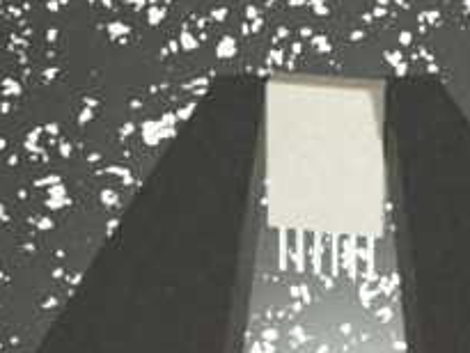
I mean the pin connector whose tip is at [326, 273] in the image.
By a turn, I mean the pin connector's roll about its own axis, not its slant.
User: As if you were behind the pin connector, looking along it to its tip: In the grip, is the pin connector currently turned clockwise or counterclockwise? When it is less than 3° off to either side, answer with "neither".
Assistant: Clockwise
